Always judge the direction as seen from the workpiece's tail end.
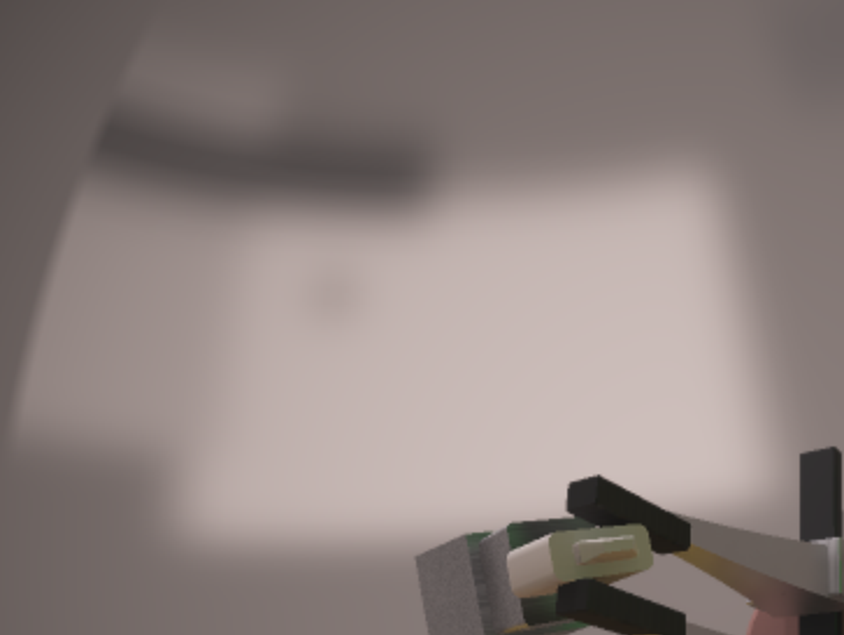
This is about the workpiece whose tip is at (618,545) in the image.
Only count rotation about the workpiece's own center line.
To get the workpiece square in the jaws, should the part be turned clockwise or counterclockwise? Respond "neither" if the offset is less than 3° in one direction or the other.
counterclockwise

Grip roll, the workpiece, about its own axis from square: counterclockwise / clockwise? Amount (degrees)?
19° clockwise
